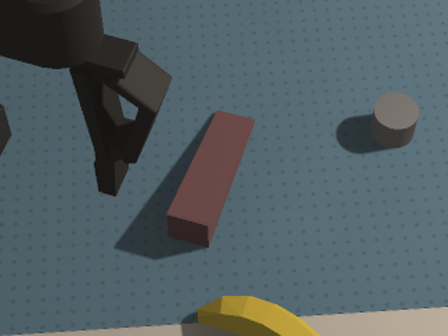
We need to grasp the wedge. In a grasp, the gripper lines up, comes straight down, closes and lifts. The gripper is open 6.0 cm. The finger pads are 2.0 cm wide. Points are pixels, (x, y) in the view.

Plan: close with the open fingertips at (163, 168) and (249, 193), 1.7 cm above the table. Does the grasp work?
Yes.
